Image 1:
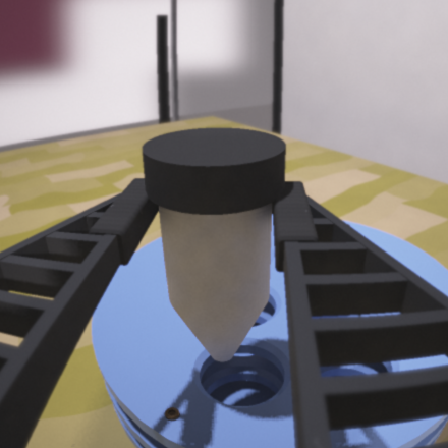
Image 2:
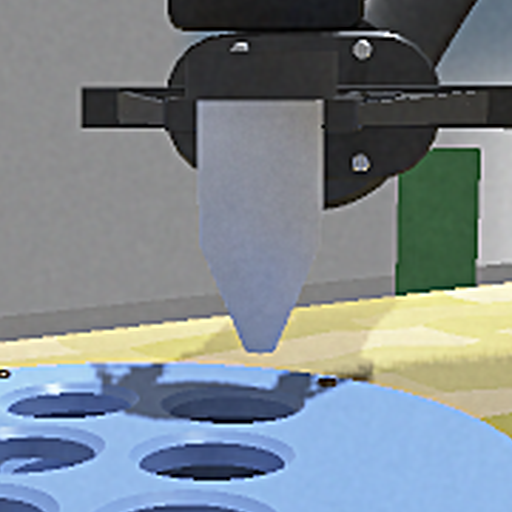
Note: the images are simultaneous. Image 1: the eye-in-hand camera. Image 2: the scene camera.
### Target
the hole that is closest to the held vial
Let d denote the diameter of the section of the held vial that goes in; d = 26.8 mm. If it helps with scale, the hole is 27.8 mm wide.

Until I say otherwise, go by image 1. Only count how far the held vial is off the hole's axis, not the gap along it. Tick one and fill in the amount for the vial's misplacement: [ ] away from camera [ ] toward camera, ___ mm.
Toward camera, 3.4 mm

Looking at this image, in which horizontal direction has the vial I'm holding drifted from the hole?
To the left.

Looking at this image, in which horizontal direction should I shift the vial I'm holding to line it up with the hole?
To the right.
